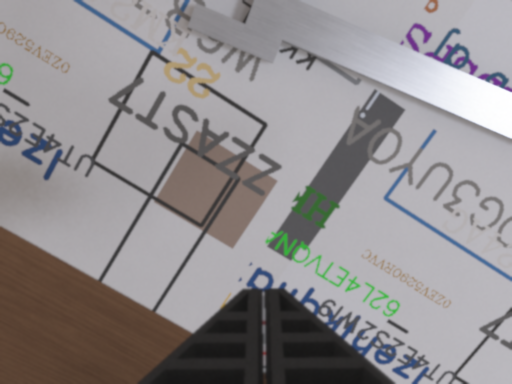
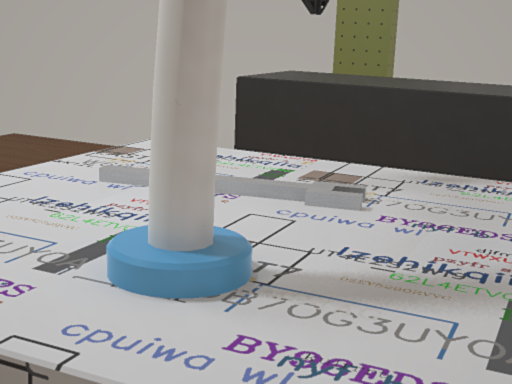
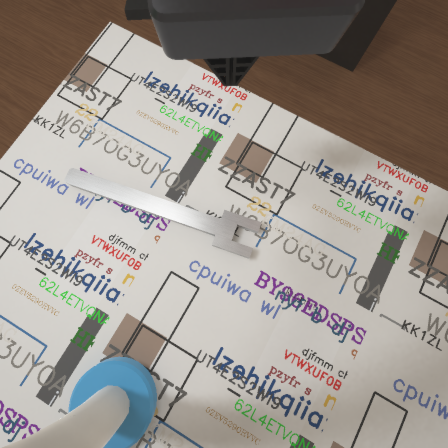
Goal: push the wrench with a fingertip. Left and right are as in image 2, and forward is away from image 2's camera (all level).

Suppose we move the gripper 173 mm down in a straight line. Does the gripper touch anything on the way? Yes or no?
Yes
